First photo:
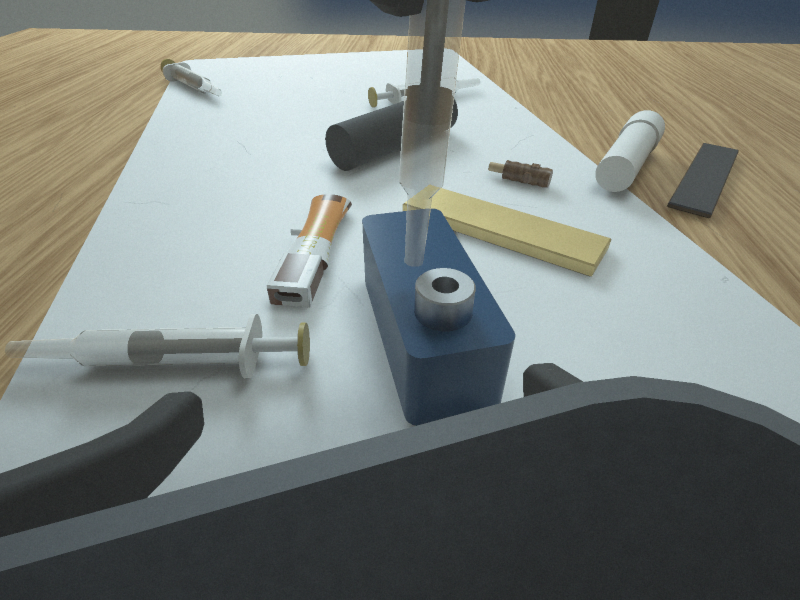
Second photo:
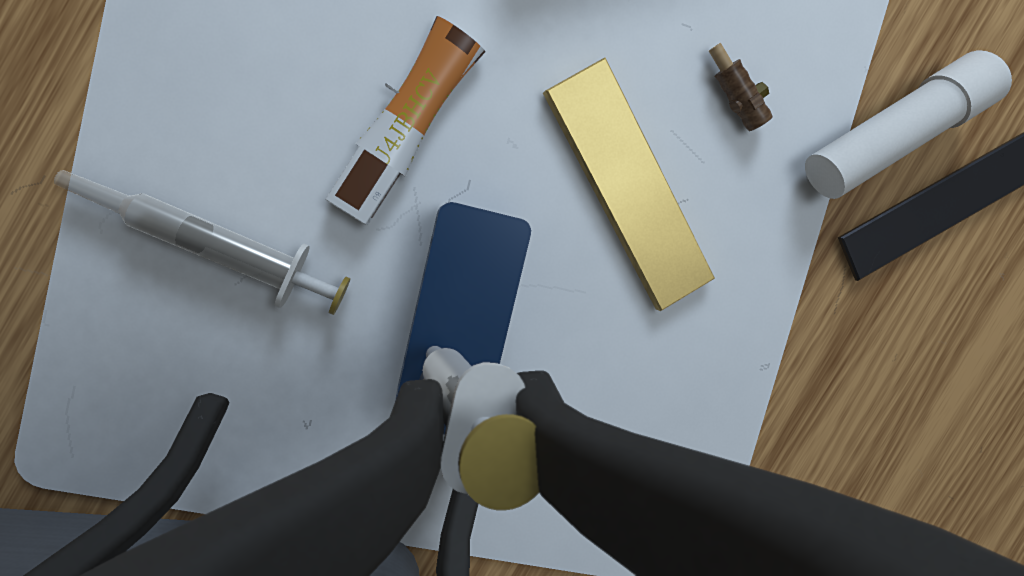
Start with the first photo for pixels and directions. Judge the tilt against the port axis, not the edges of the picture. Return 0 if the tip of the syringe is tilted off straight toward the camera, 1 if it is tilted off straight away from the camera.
0
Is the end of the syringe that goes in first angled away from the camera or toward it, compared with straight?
toward
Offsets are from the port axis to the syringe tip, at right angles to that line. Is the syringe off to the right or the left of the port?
It's off to the left.
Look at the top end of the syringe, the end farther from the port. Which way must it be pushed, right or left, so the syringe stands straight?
Left
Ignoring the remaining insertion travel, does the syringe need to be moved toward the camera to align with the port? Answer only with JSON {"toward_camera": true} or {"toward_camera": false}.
{"toward_camera": true}
